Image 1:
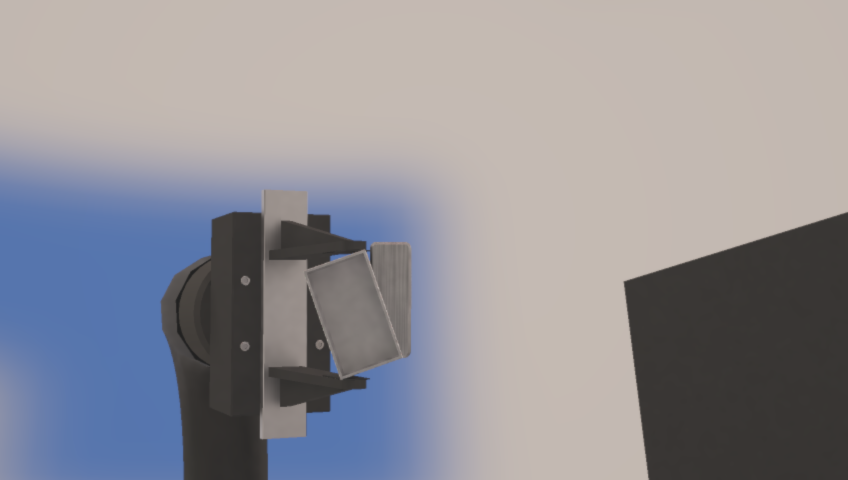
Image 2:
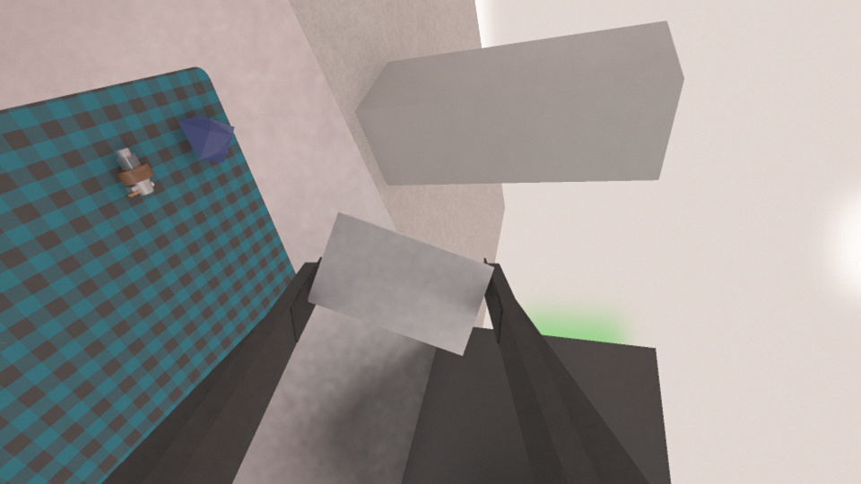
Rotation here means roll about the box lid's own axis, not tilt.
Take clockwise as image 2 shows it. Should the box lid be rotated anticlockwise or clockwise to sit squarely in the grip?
anticlockwise
